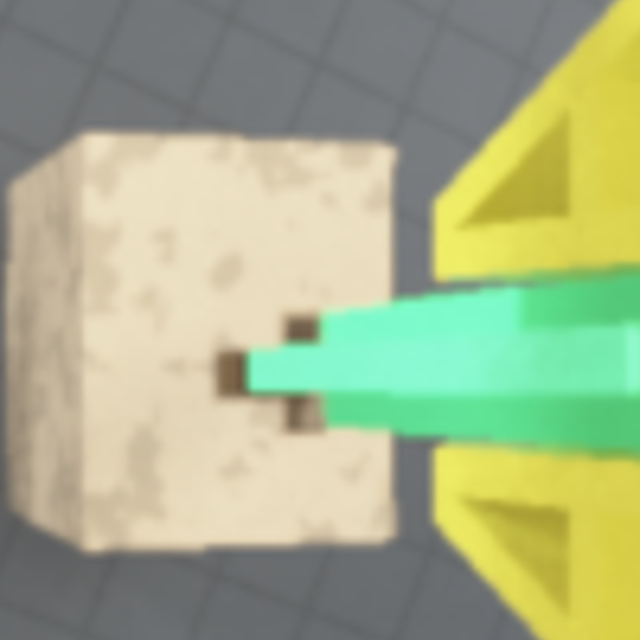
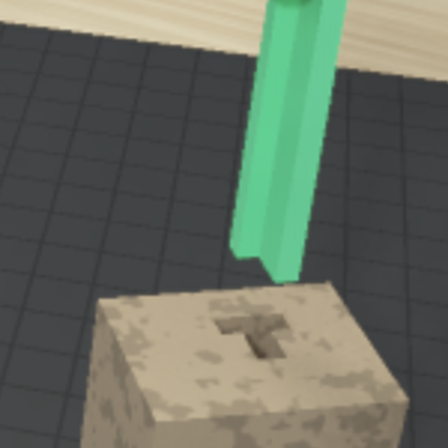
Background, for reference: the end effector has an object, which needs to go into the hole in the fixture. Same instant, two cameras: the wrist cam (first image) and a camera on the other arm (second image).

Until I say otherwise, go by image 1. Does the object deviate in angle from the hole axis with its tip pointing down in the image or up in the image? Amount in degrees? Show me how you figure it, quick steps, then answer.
Tip at [303, 369]
50 mm back along its center line: [602, 362]
If it were straight, that would be at [602, 370]
The difference has a component of 8.1 px up in the image
At about 19.74 px/mm, that's 8.1 / 19.74 = 0.4 mm
Its tail end leans asin(0.4 / 50) = 0° that way
Answer: 0°
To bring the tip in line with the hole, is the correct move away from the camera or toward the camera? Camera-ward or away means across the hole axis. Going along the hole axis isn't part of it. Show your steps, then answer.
Image 1: tip at [303, 369], hole at [273, 375]
Image 2: tip at [273, 264], hole at [260, 334]
Let g be the gap along the axis, d the offset away from image 1's camera, and s the offset downward in image 1
s ≈ -0.5 mm
In image 1 it looks 2.3 mm out along the axis: 0.29 g + 0.96 d + 0.01 s = 2.3
In image 2 it looks 9.1 mm out along the axis: 0.82 g + 0.52 d + 0.24 s = 9.1
Solving: g = 12.0 mm, d = -1.2 mm
Answer: away
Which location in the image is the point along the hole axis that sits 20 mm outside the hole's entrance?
[351, 376]
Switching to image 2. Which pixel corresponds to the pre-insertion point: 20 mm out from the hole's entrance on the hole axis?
[283, 207]
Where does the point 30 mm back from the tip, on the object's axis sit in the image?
[308, 59]
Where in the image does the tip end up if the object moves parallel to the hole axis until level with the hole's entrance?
[260, 339]
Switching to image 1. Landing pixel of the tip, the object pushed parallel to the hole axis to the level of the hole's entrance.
[260, 369]
